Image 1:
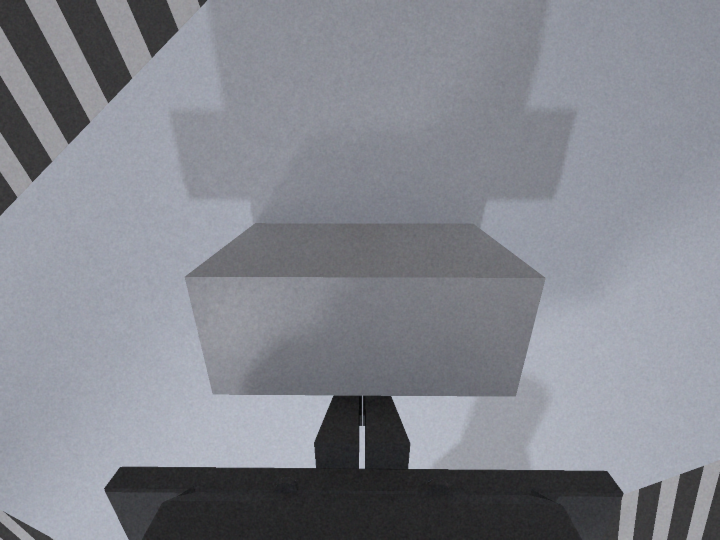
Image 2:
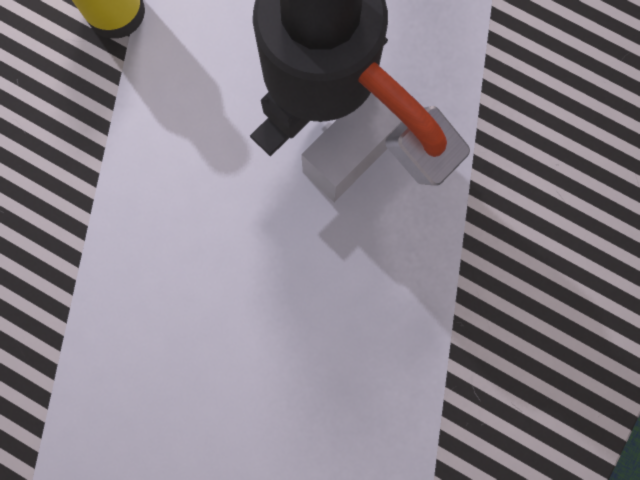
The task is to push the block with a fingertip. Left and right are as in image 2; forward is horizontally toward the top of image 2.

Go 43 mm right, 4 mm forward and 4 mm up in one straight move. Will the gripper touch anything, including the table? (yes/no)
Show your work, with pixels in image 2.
Path of the gripper's tip: (319, 116) to (375, 109)
Height above the table: 8 mm to 12 mm
After 9 mm, a finger hits the block at (338, 118).
Answer: yes
